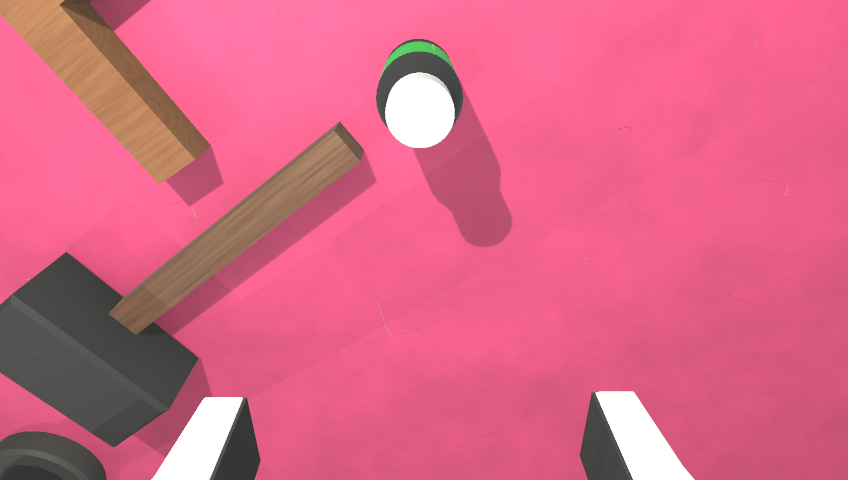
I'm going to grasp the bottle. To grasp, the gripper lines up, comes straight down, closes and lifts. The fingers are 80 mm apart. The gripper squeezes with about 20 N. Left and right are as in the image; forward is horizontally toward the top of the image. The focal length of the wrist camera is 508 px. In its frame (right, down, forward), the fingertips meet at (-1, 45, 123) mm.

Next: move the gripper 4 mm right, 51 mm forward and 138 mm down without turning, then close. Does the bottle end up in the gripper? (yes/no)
yes
